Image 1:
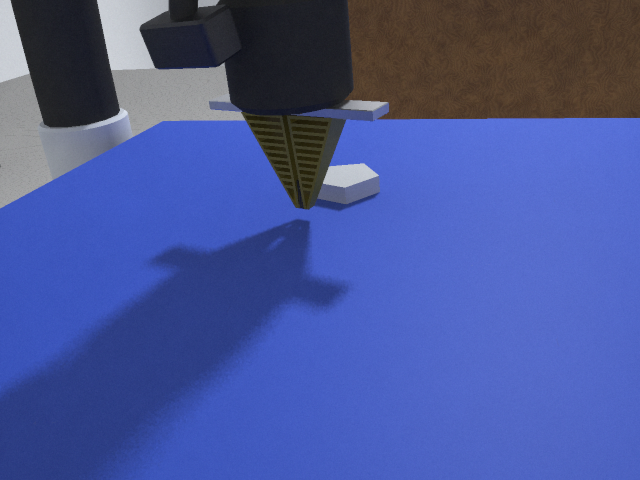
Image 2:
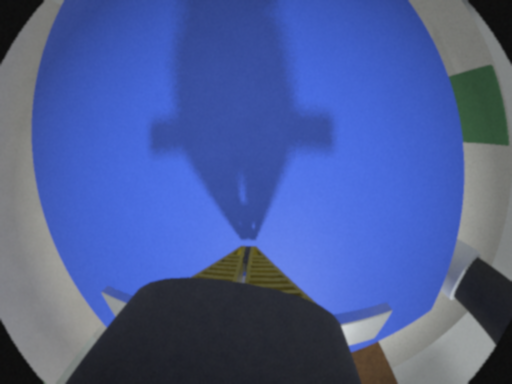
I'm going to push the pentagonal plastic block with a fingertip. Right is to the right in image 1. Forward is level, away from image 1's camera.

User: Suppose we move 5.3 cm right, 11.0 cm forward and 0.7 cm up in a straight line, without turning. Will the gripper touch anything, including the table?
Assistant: Yes.
